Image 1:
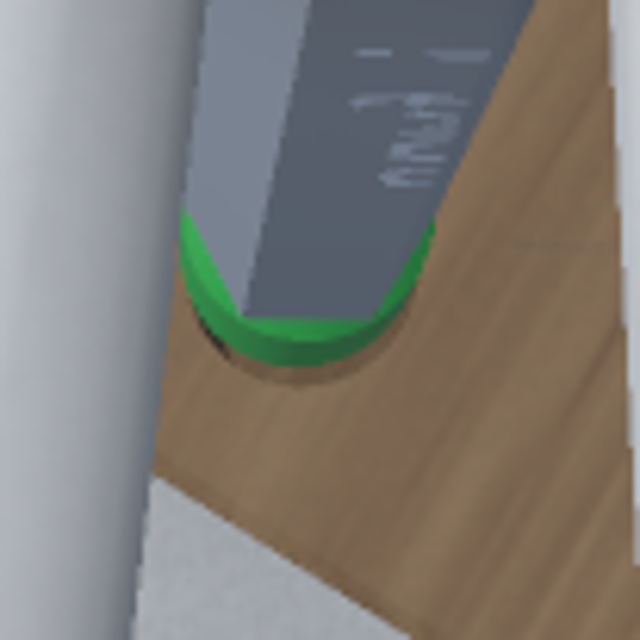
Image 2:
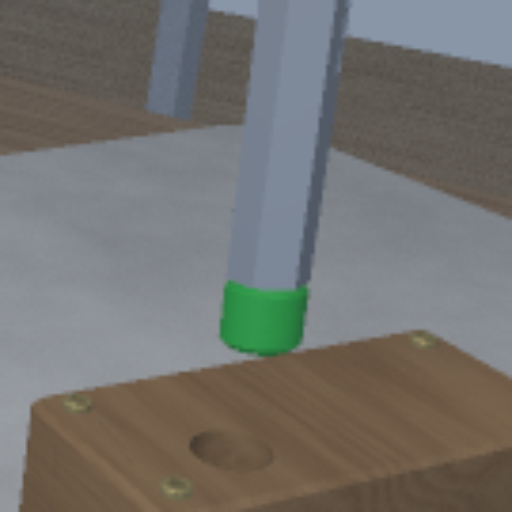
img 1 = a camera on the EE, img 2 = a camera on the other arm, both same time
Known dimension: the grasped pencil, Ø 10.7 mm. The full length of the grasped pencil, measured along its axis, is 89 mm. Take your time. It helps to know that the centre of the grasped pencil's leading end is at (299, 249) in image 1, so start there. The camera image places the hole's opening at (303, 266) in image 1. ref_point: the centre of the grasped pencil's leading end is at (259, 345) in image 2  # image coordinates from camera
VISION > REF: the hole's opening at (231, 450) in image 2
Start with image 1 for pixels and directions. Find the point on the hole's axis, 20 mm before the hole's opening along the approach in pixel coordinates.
(290, 226)
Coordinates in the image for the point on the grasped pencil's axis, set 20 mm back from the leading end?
(328, 147)
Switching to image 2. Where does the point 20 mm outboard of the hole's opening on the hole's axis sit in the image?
(259, 318)
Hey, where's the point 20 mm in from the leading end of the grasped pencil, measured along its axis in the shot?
(279, 193)
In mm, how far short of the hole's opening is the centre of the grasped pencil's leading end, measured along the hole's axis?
16 mm
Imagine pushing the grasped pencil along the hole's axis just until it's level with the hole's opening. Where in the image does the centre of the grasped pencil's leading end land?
(236, 451)
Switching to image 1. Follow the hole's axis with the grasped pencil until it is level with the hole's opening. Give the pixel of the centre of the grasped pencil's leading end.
(309, 279)
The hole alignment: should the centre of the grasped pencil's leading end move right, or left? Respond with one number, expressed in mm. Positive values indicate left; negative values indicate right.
0
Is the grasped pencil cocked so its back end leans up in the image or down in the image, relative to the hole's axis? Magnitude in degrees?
6 deg up
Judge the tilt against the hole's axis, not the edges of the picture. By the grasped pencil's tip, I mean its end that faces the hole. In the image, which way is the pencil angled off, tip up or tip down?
Tip down
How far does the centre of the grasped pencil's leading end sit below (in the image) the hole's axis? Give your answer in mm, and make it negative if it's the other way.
1
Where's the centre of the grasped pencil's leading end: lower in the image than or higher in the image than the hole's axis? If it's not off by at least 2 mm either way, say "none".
none
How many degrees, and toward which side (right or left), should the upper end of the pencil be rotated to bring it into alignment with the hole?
5° to the left
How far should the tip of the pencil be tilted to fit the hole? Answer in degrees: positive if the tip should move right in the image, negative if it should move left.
+5°
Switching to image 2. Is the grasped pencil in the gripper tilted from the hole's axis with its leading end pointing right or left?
right
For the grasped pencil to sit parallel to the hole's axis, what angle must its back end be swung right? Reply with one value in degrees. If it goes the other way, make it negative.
4
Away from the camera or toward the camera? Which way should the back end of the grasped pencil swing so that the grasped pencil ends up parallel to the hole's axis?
toward
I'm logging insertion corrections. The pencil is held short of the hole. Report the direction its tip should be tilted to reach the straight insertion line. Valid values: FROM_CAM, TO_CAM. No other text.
FROM_CAM
